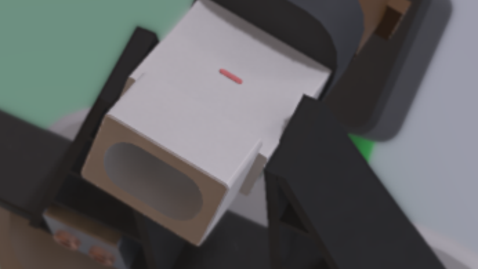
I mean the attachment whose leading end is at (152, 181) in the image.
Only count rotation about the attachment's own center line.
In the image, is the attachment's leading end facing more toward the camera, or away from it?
toward
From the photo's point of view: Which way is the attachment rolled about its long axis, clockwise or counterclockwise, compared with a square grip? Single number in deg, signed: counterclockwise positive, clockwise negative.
-10
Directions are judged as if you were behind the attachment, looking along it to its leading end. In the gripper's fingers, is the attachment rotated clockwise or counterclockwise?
counterclockwise
